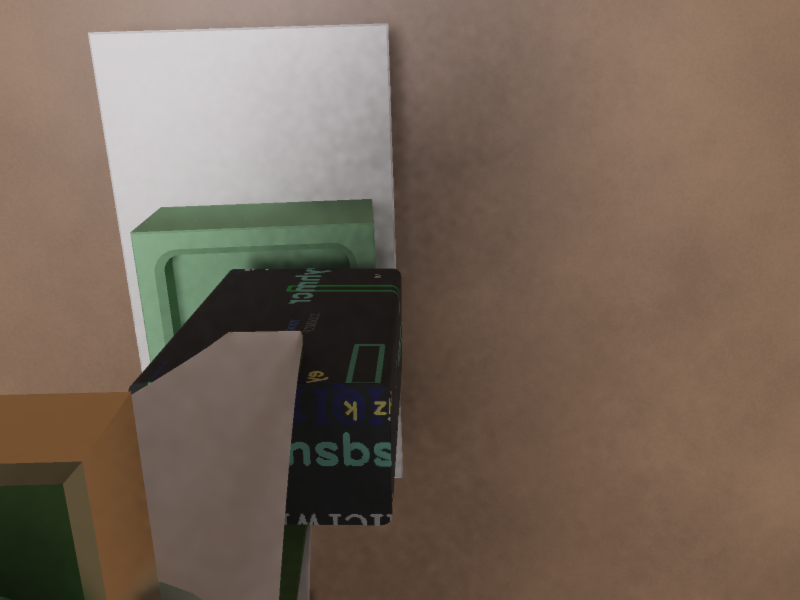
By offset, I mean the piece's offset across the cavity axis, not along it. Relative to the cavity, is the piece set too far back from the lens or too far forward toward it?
Too far forward toward the lens, 5 mm.

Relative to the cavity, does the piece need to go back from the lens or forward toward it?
Back from the lens, 5 mm.

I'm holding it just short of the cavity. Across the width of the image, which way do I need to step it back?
To the left.

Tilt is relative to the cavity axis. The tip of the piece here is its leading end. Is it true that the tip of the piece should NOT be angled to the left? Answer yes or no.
no

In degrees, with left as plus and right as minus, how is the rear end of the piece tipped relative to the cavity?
+4.5°
